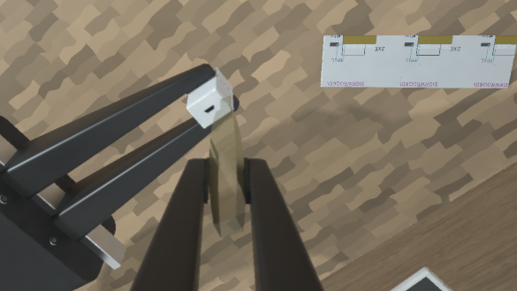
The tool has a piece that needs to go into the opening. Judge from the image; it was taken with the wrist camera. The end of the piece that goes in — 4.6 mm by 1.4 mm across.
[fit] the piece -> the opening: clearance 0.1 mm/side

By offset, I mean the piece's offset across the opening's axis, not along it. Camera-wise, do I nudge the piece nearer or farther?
farther
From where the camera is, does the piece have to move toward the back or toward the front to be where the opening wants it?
back
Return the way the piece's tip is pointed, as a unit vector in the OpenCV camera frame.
[0.01, -0.40, 0.92]
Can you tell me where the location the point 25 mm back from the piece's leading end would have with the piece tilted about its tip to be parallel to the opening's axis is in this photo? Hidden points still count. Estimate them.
x=226, y=130
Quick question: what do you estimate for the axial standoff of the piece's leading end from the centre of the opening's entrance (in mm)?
0.2 mm
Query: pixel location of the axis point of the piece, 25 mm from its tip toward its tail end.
x=226, y=130
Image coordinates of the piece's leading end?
x=225, y=98
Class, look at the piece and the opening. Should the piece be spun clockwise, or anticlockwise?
anticlockwise
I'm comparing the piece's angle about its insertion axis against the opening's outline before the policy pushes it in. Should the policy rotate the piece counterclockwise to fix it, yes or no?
Yes.
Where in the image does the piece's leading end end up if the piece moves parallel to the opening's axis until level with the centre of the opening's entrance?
x=225, y=98
